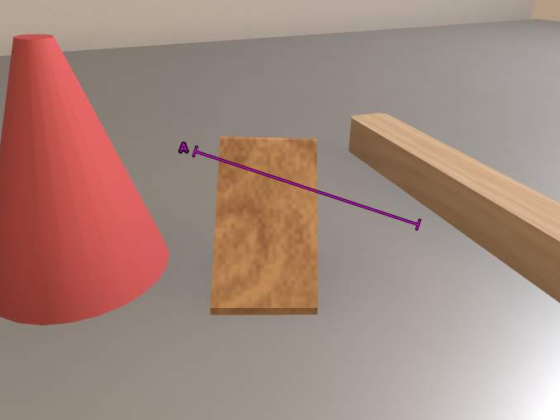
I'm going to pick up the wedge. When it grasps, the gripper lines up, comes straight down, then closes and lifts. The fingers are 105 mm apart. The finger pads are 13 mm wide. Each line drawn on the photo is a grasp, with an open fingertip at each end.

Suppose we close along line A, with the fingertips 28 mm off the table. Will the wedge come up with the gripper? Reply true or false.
false
